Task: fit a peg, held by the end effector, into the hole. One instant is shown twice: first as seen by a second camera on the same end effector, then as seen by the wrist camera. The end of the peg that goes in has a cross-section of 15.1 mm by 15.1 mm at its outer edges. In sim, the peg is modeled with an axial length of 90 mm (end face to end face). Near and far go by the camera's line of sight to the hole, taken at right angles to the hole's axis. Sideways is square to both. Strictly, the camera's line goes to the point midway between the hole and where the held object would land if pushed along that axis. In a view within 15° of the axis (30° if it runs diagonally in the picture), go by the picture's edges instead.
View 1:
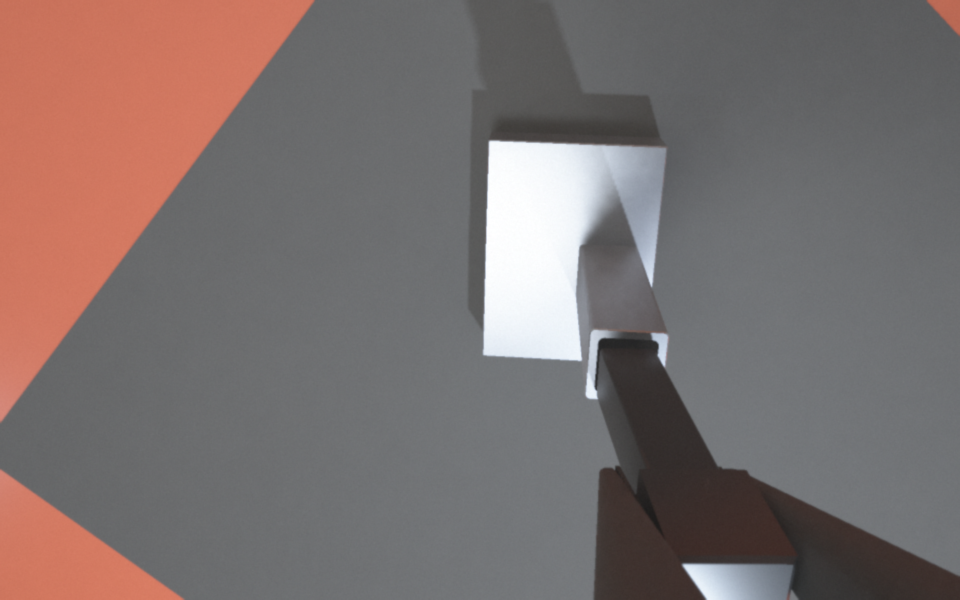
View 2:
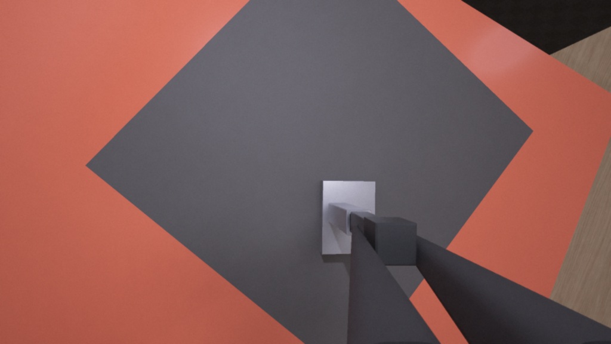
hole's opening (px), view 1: (626, 366)
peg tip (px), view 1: (625, 374)
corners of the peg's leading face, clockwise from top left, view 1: (600, 348), (656, 349), (650, 399), (596, 398)
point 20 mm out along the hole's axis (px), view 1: (633, 400)
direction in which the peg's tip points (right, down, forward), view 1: [-0.02, -0.36, 0.93]
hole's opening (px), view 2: (359, 222)
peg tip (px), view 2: (359, 220)
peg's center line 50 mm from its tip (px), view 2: (375, 230)
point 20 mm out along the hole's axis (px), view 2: (367, 226)
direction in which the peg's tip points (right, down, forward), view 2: [-0.03, 0.06, 1.00]
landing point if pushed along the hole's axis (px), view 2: (359, 220)
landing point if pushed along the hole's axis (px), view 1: (625, 372)
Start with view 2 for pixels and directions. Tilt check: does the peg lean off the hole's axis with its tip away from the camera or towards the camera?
away
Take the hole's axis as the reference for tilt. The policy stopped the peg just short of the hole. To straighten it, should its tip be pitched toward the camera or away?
Its tip should be pitched toward the camera.
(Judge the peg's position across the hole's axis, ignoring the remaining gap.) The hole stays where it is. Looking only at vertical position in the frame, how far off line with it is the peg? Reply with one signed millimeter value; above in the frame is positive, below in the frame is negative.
+1.6 mm
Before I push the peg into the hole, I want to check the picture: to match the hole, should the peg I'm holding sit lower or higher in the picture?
lower
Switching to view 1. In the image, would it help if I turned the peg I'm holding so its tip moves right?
Yes
